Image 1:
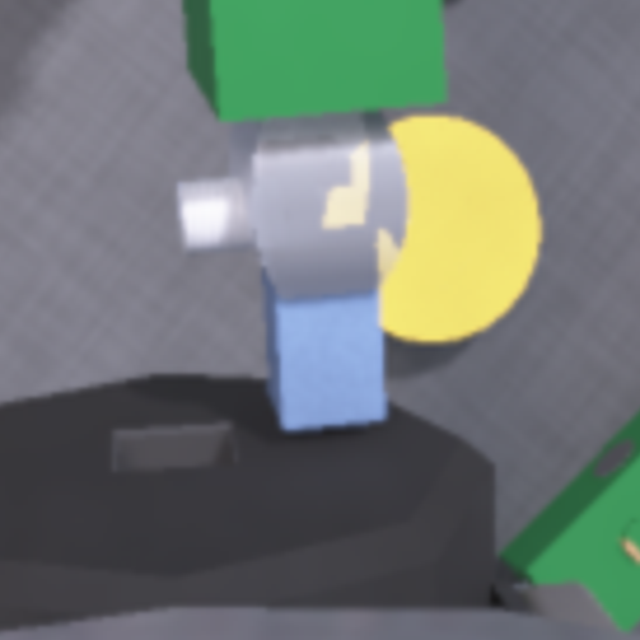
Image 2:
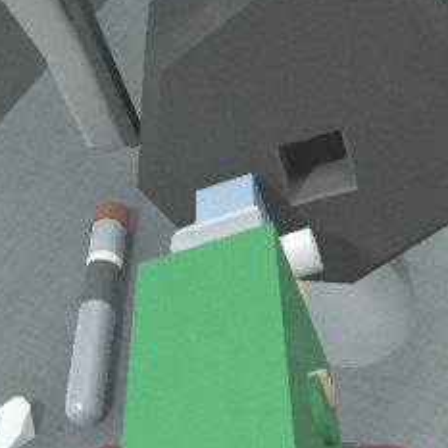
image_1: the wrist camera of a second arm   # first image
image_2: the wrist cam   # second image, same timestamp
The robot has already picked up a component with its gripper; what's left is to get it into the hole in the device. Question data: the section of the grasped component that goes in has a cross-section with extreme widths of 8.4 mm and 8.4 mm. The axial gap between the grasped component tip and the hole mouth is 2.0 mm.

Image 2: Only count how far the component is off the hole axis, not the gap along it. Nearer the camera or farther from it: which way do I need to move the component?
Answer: Nearer the camera.

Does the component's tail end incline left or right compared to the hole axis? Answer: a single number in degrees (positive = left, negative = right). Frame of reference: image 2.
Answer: 0

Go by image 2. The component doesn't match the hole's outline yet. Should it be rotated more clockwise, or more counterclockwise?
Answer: It should be rotated more clockwise.

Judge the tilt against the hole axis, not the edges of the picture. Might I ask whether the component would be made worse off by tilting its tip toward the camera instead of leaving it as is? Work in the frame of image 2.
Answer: No

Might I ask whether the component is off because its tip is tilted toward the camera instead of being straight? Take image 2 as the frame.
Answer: No
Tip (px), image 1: [326, 408]
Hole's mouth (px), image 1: [174, 446]
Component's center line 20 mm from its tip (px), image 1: [313, 173]
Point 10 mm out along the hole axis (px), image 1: [166, 330]
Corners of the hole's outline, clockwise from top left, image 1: [118, 432], [227, 424], [233, 461], [118, 469]
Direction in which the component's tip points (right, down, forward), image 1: [0.10, 0.95, 0.28]
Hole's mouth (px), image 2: [316, 168]
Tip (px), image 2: [233, 205]
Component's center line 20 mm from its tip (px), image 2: [236, 285]
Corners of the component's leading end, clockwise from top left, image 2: [197, 190], [250, 173], [268, 219], [217, 235]
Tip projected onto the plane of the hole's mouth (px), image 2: [233, 197]
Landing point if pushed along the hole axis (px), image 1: [326, 431]
